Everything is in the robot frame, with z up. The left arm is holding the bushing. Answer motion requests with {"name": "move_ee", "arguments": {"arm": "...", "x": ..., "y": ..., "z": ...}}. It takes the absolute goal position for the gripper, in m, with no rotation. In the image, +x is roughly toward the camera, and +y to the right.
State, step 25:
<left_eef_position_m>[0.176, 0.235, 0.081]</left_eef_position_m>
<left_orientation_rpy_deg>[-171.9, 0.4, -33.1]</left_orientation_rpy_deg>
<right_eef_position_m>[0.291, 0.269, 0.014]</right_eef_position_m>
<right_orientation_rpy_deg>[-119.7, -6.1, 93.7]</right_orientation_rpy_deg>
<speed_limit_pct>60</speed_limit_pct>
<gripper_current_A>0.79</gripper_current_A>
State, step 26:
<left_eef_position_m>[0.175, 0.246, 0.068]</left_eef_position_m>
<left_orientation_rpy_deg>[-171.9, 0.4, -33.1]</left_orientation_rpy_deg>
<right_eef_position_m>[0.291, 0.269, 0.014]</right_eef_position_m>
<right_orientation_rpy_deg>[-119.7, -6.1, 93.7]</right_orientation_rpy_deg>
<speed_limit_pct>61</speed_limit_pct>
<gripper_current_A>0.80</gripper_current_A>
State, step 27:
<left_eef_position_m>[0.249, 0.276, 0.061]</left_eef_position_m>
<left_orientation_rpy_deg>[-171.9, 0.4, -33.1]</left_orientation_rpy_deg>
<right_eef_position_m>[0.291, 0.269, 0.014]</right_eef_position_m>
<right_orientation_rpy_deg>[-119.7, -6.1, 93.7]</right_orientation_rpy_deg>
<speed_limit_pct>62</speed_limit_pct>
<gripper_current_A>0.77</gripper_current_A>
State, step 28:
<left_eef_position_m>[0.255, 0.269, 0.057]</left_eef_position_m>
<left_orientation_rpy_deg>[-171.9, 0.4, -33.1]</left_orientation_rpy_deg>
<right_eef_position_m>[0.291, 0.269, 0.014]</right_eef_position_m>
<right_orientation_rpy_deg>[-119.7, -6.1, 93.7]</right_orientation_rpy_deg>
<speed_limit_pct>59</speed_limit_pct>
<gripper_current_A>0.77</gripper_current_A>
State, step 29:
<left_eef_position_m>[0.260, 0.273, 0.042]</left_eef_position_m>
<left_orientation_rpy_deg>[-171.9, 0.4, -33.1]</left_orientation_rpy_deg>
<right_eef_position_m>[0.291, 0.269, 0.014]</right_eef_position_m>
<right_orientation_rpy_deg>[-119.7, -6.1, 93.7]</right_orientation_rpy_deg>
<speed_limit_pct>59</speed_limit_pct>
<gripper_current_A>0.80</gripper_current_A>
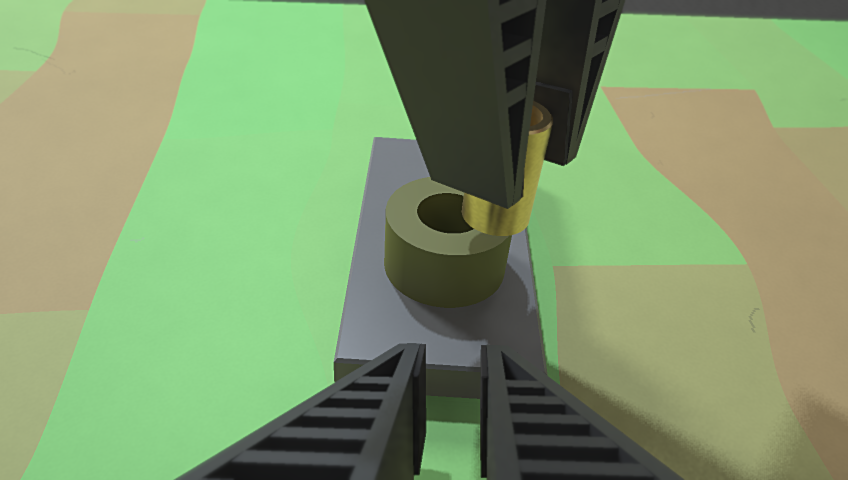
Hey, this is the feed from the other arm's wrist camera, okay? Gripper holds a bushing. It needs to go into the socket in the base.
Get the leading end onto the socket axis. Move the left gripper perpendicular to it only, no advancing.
{"name": "move_ee", "arguments": {"arm": "left", "x": 0.253, "y": 0.264, "z": 0.042}}
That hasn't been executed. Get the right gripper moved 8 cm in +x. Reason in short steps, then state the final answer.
Now at [0.291, 0.269, 0.014]
Move by [0.080, 0.000, 0.000]
x: 0.291 + 0.080 = 0.371
y: 0.269 + 0.000 = 0.269
z: 0.014 + 0.000 = 0.014
So: {"name": "move_ee", "arguments": {"arm": "right", "x": 0.371, "y": 0.269, "z": 0.014}}
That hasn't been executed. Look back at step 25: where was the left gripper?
[0.176, 0.235, 0.081]
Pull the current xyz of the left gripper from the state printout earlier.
[0.260, 0.273, 0.042]
